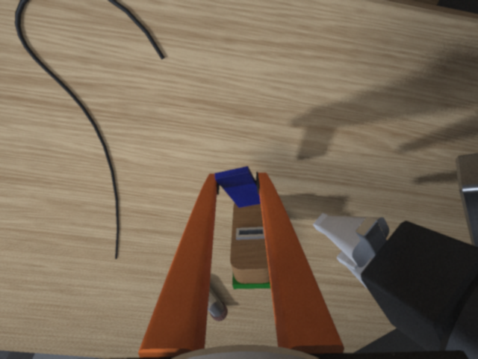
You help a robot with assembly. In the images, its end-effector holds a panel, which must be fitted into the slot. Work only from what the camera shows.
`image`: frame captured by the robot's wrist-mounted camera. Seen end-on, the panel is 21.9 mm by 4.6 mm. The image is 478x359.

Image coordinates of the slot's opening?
x=250, y=232
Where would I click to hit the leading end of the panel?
x=251, y=202
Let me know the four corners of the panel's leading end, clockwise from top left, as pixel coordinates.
x=238, y=202, x=264, y=197, x=265, y=203, x=238, y=207
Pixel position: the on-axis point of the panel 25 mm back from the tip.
x=243, y=190
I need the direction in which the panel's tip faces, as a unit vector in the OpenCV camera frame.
[0.28, 0.42, 0.86]
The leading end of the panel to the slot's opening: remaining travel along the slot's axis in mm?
47.4 mm
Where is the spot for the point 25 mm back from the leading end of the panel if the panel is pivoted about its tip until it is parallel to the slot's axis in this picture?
x=248, y=180
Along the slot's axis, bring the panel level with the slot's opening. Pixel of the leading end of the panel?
x=256, y=236
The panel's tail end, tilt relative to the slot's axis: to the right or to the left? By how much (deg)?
left, 11°
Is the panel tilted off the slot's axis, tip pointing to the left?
no
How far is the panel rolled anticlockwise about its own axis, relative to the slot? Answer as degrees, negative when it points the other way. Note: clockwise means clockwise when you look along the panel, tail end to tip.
3
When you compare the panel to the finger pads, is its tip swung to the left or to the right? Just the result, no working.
right
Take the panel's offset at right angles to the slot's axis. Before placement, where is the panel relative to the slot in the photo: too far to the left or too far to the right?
It's too far to the right.
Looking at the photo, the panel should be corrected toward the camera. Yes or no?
No
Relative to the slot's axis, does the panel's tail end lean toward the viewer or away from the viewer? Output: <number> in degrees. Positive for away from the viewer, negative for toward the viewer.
-19
